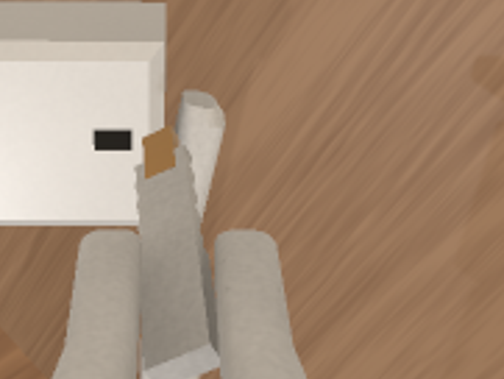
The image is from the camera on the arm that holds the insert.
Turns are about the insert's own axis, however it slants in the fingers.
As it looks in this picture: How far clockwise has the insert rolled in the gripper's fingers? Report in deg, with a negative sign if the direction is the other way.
-27.1
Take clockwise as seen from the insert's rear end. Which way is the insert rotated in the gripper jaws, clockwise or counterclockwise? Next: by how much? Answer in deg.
counterclockwise, 27.1 deg
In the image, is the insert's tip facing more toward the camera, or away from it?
away
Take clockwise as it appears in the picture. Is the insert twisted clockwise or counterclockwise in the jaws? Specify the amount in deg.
counterclockwise, 27.1 deg
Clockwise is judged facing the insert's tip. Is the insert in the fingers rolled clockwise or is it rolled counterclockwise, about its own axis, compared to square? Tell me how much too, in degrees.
clockwise, 27.1 deg
